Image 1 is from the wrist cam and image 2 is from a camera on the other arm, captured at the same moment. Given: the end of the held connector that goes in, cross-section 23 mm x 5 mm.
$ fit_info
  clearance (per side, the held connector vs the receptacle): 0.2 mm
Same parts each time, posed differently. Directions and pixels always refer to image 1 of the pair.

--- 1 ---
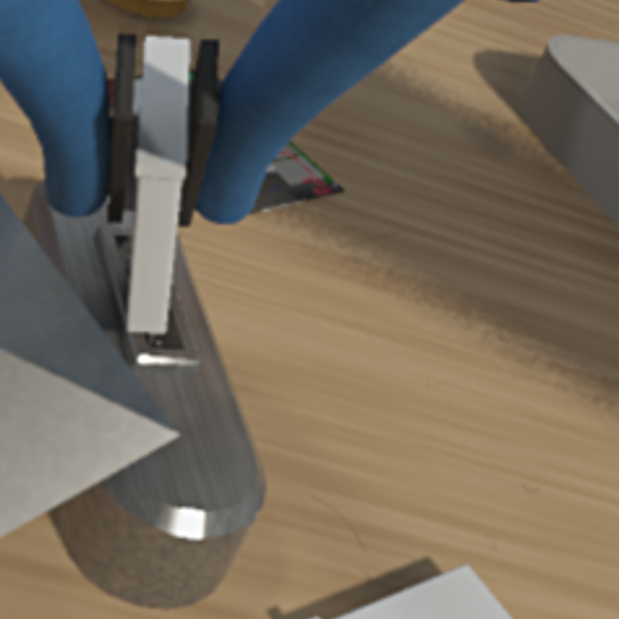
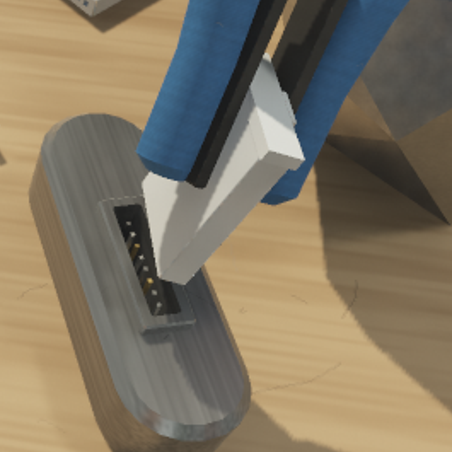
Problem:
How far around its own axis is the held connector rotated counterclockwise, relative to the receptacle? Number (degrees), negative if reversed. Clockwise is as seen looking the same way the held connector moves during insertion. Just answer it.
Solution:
-14
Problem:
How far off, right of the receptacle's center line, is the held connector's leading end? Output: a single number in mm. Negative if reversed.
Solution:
-1
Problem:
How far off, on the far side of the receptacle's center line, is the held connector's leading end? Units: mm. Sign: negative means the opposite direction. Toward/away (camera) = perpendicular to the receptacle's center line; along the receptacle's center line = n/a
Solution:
-2
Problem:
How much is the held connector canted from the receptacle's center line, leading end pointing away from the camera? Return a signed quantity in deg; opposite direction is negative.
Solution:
11
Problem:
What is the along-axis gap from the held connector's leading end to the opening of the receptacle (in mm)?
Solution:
5

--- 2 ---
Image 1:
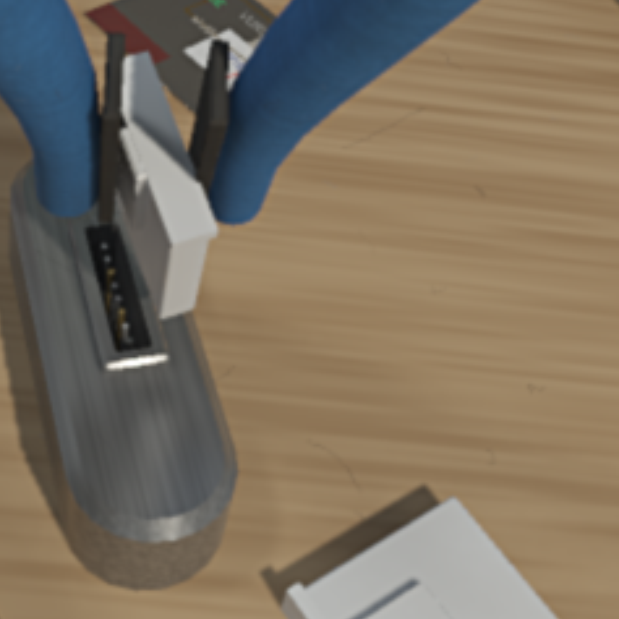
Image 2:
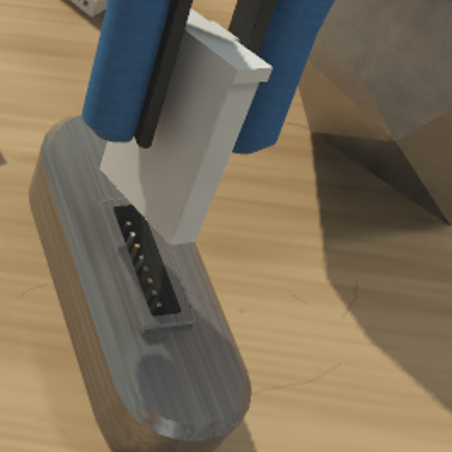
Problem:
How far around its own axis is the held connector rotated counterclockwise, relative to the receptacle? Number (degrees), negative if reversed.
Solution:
7
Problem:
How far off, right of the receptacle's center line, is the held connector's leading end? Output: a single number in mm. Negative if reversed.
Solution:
4
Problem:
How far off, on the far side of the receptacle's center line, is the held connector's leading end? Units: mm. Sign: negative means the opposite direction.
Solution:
-1
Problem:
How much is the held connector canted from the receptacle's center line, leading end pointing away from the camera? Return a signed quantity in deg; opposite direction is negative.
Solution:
19
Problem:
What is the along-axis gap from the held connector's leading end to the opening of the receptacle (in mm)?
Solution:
12

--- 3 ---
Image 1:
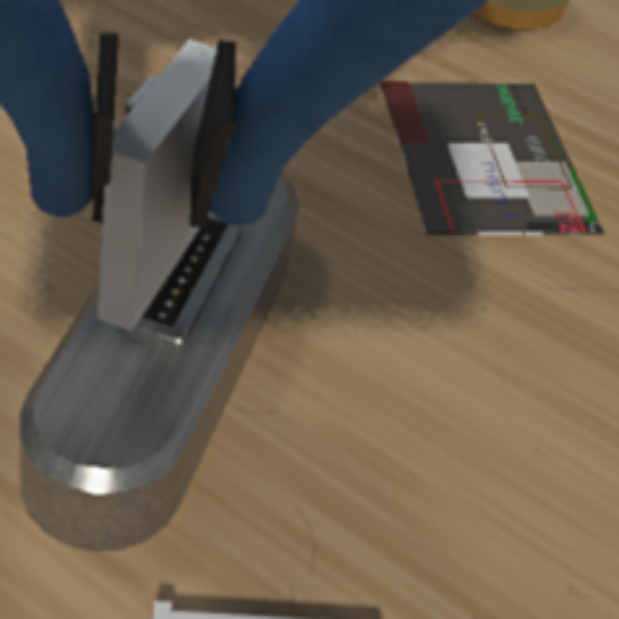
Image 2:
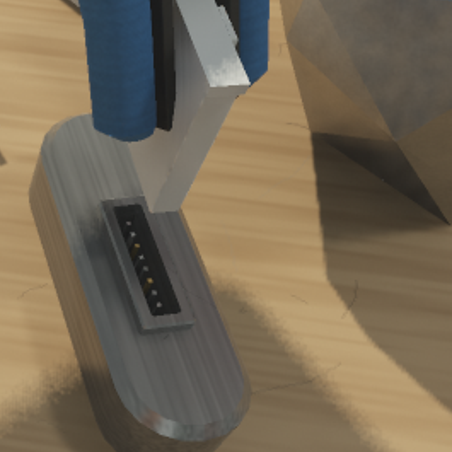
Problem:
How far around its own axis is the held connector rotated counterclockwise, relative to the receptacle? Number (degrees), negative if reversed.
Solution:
-3
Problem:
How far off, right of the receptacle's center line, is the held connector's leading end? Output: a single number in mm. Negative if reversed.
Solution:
-5
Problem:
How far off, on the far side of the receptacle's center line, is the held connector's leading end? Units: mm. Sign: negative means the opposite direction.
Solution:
-12
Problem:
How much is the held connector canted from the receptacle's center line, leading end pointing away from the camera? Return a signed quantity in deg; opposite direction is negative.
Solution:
0
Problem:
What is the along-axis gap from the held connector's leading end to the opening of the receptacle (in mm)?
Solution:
11

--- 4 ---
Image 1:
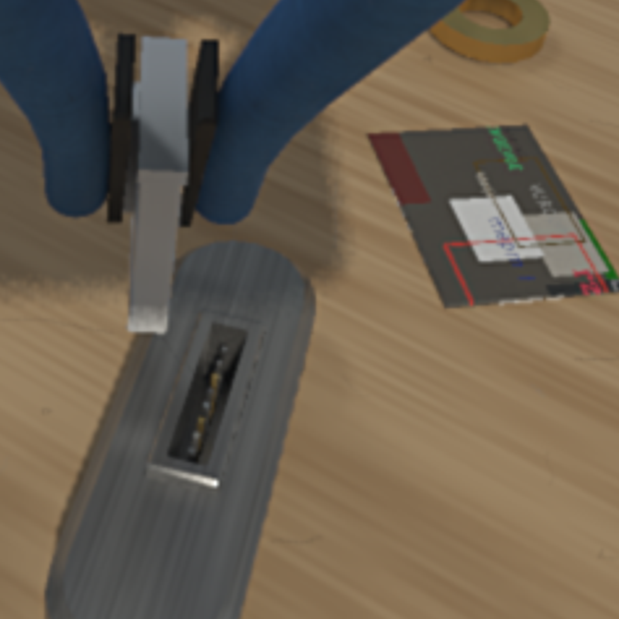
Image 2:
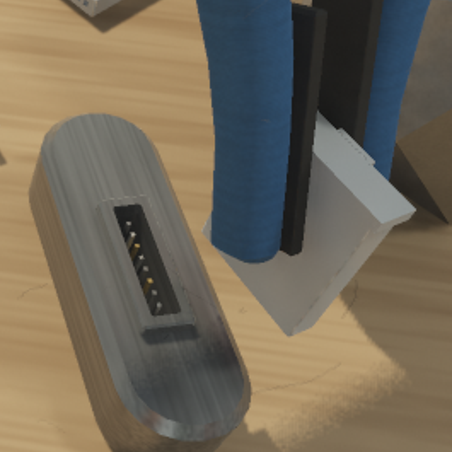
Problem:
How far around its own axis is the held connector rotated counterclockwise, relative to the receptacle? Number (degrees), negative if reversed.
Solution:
15
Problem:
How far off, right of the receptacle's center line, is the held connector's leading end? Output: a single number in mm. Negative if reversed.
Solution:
-10
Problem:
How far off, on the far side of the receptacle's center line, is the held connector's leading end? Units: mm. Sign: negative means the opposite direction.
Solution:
13
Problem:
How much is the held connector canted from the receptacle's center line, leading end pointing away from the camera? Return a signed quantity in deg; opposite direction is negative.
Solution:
2
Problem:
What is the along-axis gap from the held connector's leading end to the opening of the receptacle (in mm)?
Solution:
8
